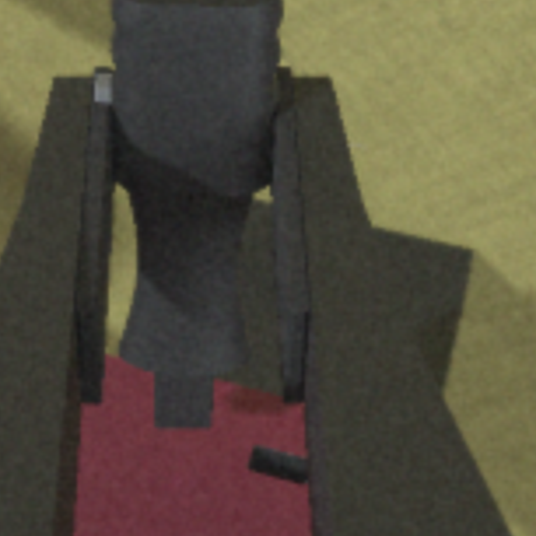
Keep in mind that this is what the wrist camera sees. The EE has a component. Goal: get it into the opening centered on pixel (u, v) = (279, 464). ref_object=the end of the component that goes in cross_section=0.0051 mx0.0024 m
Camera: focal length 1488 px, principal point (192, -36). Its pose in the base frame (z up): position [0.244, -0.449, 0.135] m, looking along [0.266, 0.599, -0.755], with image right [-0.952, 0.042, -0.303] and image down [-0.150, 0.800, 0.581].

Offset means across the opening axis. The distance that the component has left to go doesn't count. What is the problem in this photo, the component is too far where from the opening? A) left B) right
A

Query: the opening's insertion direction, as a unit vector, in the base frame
[0.04, 1.00, 0.00]

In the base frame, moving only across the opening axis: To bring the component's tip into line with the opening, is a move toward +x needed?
no

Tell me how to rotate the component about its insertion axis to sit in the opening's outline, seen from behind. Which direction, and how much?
Clockwise, 18 degrees

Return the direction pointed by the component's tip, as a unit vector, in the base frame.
[0.01, 0.98, 0.19]

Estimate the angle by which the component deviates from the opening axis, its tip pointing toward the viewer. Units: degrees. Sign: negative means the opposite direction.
11

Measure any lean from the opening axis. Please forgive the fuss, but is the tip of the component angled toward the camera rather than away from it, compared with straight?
Yes

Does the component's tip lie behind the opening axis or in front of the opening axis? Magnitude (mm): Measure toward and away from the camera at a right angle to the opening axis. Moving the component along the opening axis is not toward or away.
1 mm behind
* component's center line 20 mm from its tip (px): (189, 236)
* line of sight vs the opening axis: 34 degrees
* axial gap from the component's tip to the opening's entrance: 4 mm
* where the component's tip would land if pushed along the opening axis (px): (183, 448)
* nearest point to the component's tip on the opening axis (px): (281, 435)
